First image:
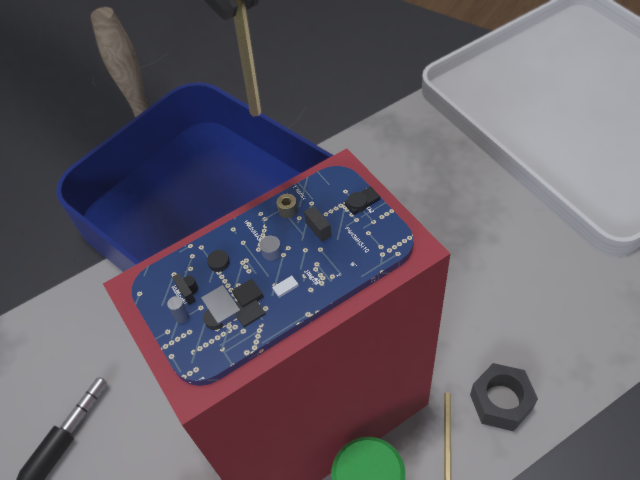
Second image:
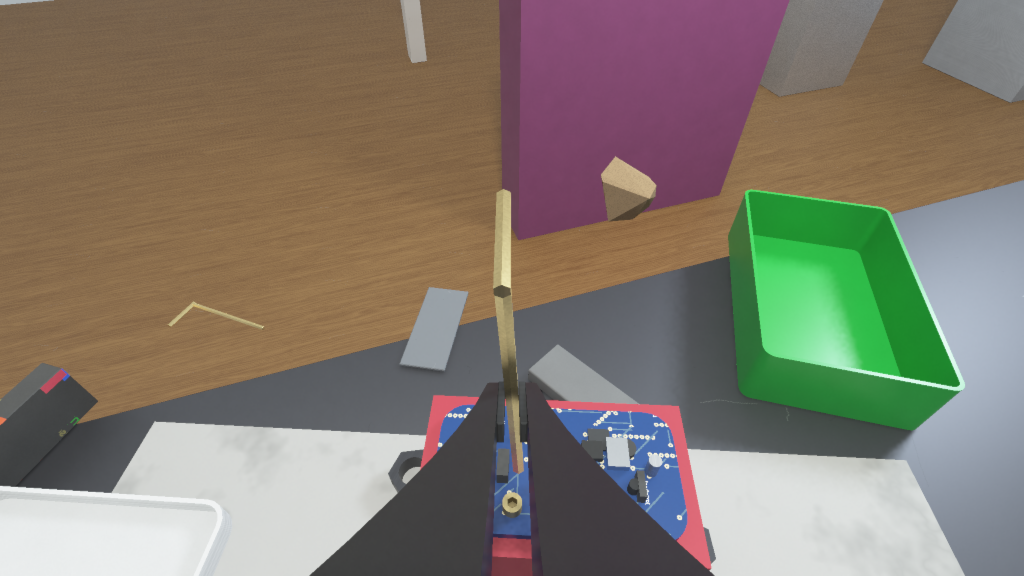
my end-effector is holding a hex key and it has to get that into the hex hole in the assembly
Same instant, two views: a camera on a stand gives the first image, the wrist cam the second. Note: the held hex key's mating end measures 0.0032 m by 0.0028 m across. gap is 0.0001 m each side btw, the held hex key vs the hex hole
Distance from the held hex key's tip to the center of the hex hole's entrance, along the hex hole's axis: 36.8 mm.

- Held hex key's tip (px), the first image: (255,113)
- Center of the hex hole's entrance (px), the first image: (286,201)
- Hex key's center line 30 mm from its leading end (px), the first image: (241,22)
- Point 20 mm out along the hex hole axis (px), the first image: (278,160)
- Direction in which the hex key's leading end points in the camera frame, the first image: [0.04, 0.59, 0.80]
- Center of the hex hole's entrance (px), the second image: (512,502)
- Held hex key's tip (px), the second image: (518,468)
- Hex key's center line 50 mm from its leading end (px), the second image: (508,357)
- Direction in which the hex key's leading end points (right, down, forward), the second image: [0.05, 0.69, 0.72]
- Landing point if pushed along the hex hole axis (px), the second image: (517,518)
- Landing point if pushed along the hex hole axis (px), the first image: (273,194)
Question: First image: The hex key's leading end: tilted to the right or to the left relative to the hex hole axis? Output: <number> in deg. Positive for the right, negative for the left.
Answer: -2
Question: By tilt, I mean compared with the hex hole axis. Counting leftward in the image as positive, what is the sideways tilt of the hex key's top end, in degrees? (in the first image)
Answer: -2°
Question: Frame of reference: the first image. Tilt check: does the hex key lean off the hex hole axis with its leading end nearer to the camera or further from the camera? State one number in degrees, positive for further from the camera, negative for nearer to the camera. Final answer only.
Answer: -1
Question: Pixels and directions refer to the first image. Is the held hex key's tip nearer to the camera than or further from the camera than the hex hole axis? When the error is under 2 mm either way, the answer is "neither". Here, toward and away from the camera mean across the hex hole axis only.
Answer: Further
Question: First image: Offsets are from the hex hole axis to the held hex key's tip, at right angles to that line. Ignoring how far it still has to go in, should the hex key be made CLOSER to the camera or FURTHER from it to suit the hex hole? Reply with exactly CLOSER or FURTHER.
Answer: CLOSER
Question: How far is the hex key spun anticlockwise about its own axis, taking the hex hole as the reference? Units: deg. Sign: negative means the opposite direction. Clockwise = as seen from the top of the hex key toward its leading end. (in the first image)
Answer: 3
